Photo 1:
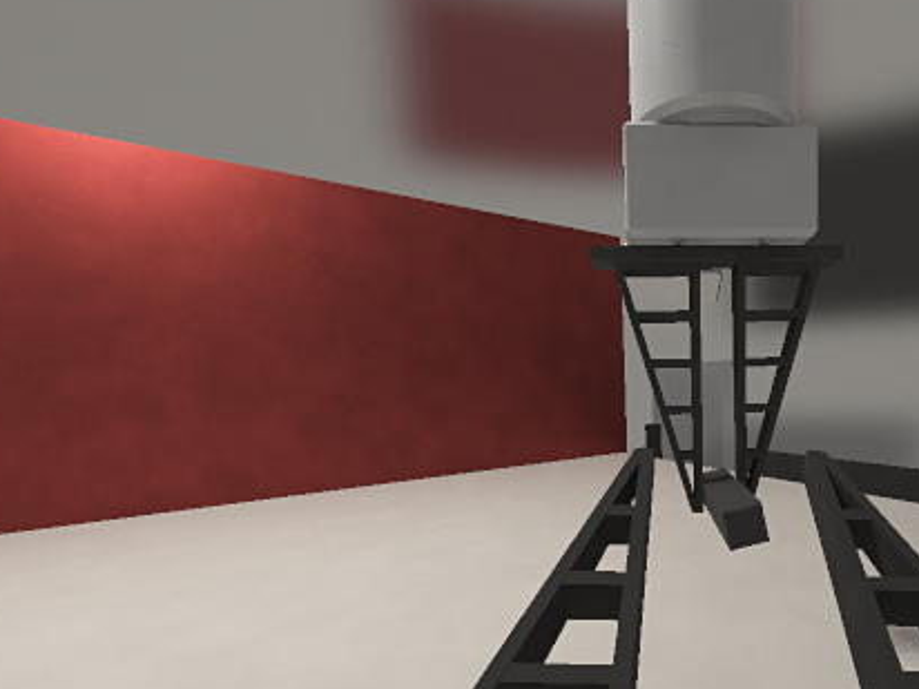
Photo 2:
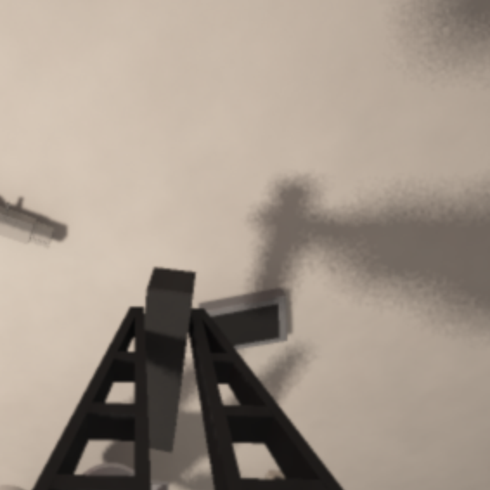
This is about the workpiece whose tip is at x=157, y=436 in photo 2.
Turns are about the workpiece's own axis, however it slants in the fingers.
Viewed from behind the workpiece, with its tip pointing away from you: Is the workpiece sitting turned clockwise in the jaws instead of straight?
yes

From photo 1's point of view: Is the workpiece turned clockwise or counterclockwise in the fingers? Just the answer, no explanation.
counterclockwise

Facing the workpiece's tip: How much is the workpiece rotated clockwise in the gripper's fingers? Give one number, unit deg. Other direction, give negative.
-12

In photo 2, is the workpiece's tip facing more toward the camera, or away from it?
away
